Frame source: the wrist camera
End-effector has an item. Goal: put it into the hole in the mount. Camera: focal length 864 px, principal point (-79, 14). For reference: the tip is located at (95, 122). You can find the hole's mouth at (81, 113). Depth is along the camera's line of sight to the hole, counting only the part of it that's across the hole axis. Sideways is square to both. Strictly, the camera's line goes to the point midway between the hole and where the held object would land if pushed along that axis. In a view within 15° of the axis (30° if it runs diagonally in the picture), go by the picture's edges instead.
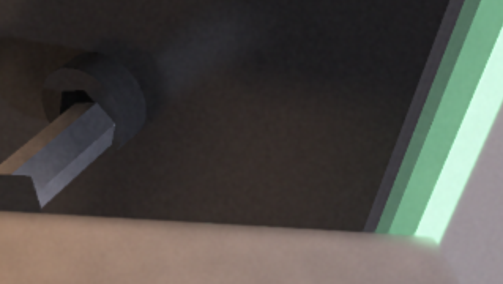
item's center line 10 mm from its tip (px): (53, 157)
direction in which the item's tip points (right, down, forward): [0.67, -0.39, 0.63]
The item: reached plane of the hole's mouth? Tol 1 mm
yes
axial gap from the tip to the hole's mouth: 0 mm
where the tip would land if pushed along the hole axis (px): (96, 121)
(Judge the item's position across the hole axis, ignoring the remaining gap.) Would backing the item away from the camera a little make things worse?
No
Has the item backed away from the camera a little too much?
No
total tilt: 2°
